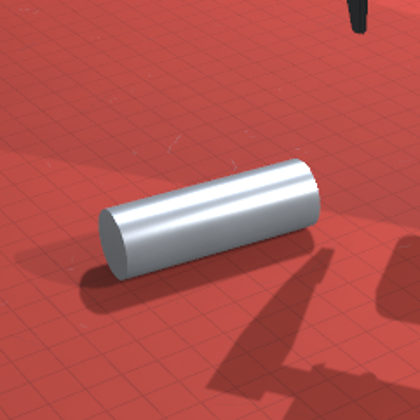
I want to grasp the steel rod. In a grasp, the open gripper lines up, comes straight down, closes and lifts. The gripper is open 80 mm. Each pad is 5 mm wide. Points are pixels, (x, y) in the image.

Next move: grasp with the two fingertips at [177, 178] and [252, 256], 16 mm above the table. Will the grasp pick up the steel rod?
Yes
